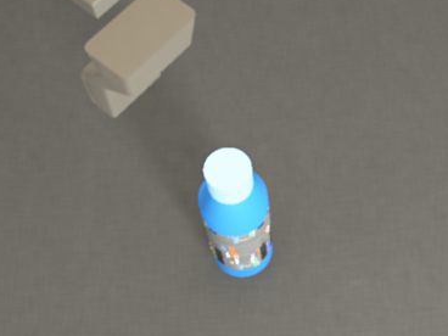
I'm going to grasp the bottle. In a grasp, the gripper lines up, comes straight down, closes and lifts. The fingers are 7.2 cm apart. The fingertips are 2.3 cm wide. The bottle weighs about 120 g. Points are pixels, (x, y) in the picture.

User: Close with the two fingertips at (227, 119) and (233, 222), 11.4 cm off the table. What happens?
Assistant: It's held firmly, and lifts cleanly.
